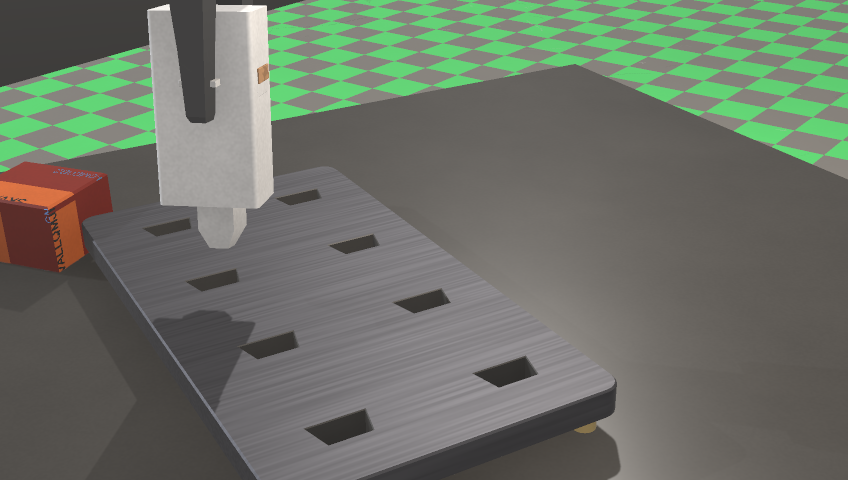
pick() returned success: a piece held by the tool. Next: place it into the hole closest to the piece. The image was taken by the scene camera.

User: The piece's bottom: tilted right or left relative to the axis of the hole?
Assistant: left

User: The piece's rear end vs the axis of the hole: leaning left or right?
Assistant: right

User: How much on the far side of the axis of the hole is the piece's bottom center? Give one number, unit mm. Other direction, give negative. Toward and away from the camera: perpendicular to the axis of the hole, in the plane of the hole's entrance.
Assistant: -4.5

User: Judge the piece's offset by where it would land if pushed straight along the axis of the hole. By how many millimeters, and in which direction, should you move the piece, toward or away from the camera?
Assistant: 4.5 mm away from the camera

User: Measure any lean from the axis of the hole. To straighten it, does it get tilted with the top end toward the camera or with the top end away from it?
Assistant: Top toward

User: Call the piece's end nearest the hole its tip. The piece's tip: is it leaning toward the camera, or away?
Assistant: toward

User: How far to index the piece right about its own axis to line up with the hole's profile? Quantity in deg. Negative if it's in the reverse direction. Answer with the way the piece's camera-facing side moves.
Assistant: 36
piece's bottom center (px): [220, 246]
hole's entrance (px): [215, 280]
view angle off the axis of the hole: 63 degrees
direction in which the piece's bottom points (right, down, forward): [0.00, 0.96, 0.29]

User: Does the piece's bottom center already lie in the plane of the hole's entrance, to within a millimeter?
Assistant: no
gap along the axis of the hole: 10.6 mm
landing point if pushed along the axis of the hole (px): [225, 288]
